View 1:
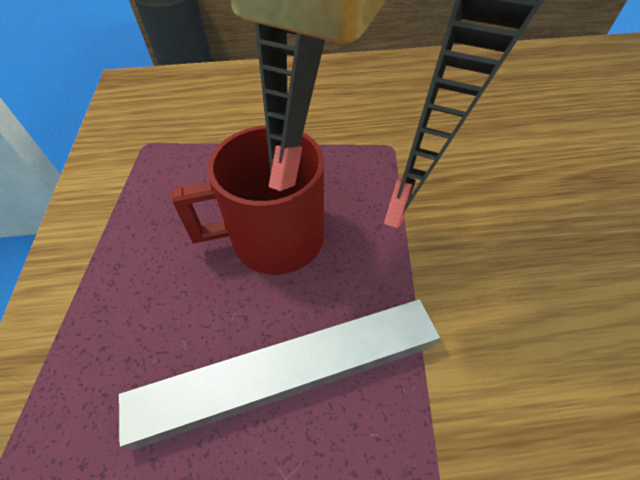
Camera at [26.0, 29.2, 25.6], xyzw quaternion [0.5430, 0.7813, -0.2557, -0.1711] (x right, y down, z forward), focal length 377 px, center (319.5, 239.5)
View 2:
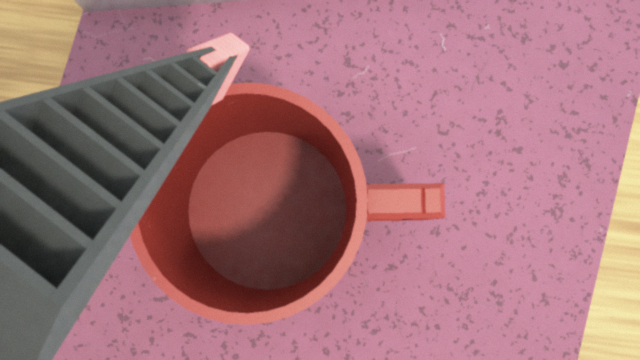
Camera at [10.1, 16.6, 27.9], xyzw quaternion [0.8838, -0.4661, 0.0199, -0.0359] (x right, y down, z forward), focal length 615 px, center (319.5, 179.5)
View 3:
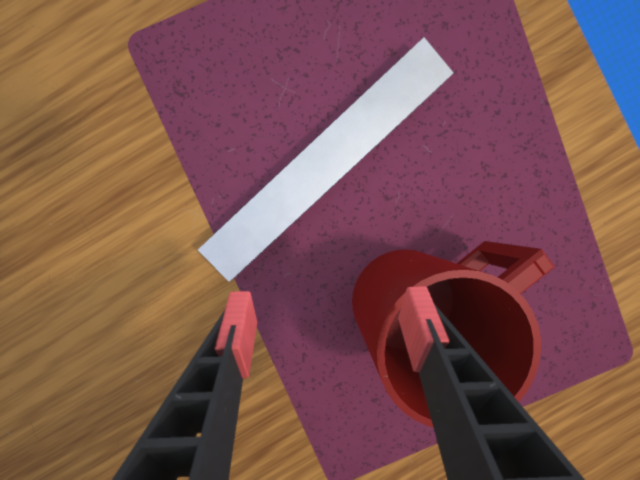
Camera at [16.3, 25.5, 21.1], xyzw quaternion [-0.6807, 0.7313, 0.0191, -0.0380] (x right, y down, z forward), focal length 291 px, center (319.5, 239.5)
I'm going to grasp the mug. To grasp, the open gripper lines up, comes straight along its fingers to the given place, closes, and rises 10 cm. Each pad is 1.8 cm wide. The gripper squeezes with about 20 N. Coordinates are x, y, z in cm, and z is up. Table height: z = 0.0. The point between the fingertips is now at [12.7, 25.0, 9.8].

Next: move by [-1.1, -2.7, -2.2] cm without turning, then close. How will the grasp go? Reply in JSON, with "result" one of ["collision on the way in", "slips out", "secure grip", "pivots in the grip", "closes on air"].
{"result": "secure grip"}

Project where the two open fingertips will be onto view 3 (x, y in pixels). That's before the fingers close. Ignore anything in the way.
[321, 311] and [444, 307]

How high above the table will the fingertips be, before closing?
7.6 cm

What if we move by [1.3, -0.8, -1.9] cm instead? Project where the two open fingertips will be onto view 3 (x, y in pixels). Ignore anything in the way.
[276, 265] and [404, 262]

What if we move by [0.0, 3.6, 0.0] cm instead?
[162, 314] and [312, 310]

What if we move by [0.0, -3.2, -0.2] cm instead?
[335, 299] and [478, 295]

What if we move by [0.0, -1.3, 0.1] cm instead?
[287, 306] and [436, 301]

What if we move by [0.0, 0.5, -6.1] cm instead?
[265, 276] and [361, 274]

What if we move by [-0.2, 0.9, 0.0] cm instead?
[232, 315] and [380, 310]

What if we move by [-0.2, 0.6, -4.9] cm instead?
[260, 284] and [364, 281]

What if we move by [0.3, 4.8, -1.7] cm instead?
[152, 298] and [284, 295]
